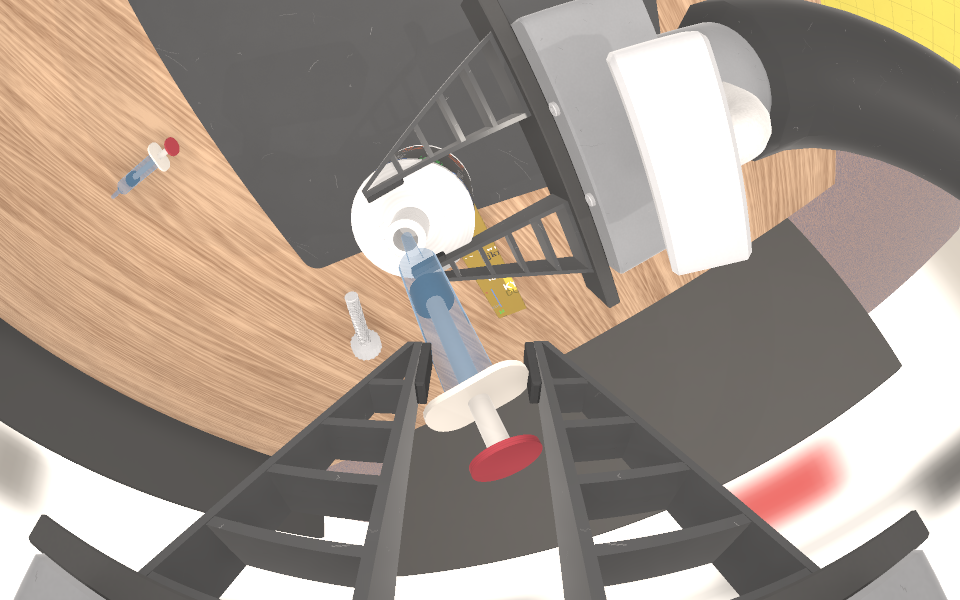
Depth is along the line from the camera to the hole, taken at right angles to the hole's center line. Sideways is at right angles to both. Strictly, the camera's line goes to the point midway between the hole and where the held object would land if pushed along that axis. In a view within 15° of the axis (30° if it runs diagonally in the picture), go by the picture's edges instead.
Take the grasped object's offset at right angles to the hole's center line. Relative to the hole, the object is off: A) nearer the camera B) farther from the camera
A
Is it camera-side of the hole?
Yes.
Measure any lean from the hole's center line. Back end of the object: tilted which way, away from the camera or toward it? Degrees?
Away from the camera, 3°
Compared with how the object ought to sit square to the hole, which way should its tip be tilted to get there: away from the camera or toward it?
Away from the camera
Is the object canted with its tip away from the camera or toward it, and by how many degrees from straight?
Tip toward the camera, 3°
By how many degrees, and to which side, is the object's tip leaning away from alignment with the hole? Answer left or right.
21 degrees, left
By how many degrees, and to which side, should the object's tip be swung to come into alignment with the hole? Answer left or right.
21 degrees, right
